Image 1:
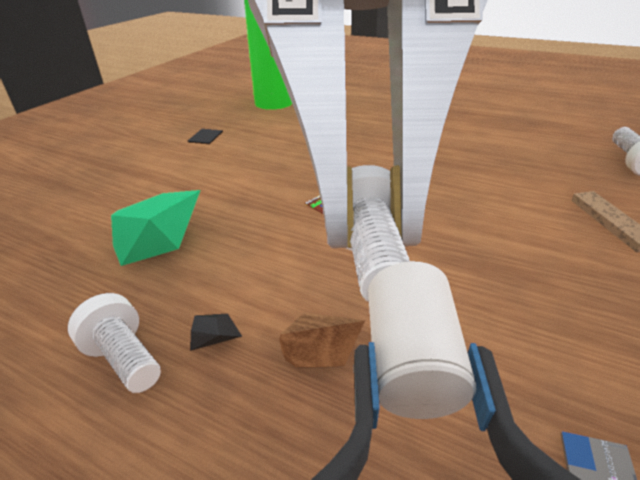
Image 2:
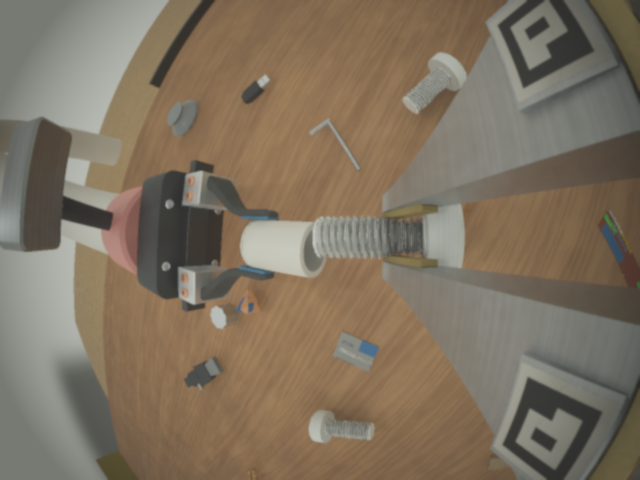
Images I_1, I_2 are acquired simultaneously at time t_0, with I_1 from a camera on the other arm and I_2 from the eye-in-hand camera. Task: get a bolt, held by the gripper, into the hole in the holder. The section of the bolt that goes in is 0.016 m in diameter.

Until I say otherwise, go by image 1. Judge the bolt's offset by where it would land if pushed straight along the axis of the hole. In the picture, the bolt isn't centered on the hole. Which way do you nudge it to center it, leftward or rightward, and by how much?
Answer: Rightward, 5.0 mm

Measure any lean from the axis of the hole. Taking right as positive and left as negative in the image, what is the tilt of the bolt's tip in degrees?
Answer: 6°

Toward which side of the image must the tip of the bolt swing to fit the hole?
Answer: Left

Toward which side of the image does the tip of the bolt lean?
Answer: Right

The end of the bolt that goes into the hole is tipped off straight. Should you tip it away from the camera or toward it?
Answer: away
